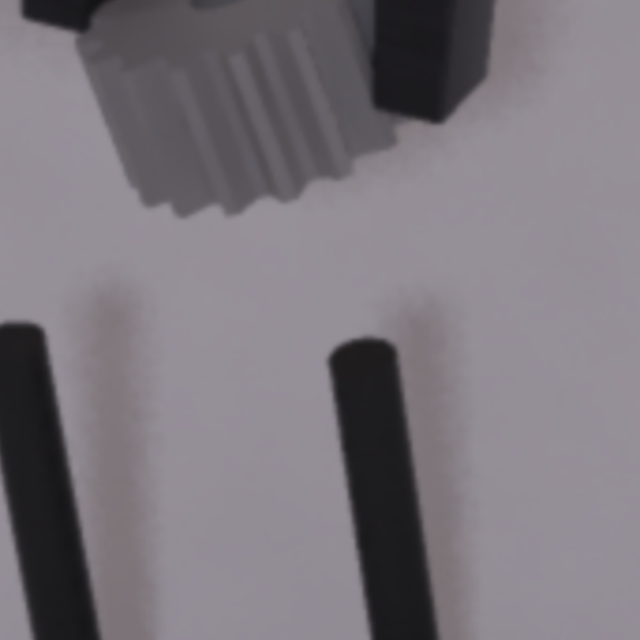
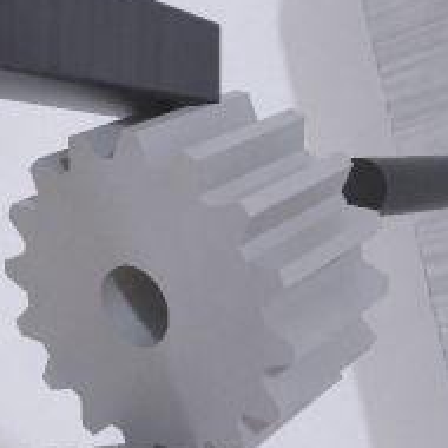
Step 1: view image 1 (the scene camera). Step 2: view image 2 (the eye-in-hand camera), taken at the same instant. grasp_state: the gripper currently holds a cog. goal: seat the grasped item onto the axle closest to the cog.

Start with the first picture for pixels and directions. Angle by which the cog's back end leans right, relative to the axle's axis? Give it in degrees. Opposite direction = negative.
-11
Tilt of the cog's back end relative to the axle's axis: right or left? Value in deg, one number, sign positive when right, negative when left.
-11
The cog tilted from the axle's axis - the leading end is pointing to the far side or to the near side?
near side
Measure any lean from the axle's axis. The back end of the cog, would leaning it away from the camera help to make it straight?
No
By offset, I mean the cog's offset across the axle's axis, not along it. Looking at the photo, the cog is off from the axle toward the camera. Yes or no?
No
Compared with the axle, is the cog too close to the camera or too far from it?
Too far
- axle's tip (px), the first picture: (362, 357)
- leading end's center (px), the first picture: (279, 135)
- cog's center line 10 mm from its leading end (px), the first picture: (243, 40)
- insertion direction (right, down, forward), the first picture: [0.06, 0.81, 0.58]
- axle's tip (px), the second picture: (358, 188)
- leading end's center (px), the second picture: (239, 249)
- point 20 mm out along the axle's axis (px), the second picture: (254, 196)
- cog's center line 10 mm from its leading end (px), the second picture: (172, 285)
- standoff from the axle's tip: 24.5 mm
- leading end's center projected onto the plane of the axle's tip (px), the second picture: (369, 230)
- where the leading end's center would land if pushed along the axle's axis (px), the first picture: (313, 356)
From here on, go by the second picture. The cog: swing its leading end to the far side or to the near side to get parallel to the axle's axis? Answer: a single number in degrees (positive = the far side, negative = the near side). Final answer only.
1
